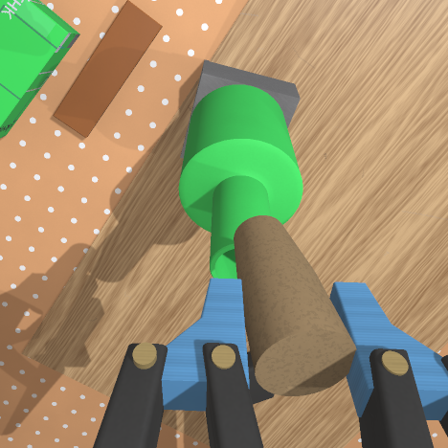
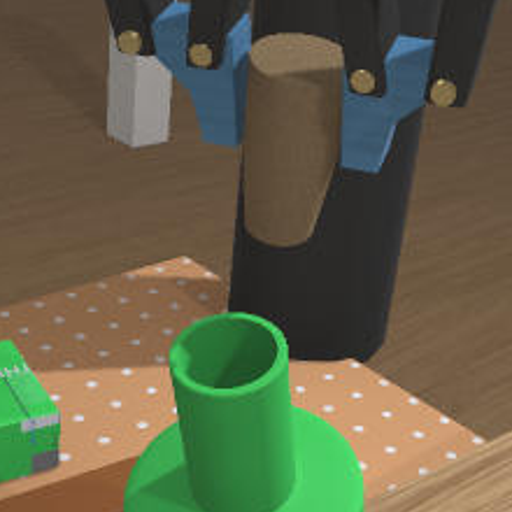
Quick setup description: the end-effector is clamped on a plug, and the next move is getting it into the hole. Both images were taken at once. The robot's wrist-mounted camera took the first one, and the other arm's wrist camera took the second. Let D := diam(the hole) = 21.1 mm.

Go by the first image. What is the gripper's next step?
Swing the plug's back end 9° left and 2° to the far side, pivoting on its tip. Move the plug 5.8 mm left and 27.7 mm to the far side. Then guide it straight in.
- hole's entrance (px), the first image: x=243, y=268
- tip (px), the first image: x=259, y=236
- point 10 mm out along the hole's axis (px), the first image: x=244, y=291
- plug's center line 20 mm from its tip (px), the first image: x=277, y=287
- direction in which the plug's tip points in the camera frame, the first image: [-0.10, -0.47, 0.88]
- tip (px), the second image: x=278, y=224
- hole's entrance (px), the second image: x=227, y=351
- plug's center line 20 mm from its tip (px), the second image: x=290, y=148
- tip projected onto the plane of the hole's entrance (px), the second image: x=281, y=269
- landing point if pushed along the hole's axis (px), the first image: x=256, y=208
